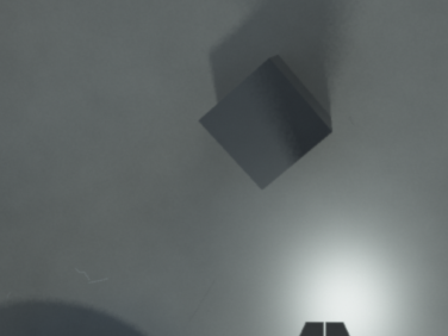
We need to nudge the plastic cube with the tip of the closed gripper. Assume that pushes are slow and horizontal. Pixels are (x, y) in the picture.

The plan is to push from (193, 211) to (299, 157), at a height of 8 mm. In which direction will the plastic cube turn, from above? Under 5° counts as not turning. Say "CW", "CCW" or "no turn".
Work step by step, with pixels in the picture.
In the picture, it goes mostly right.
The center of mass is at (270, 118).
The push's line passes below the center of mass.
Pushing right, below the center of mass, turns it counterclockwise.
Answer: CCW
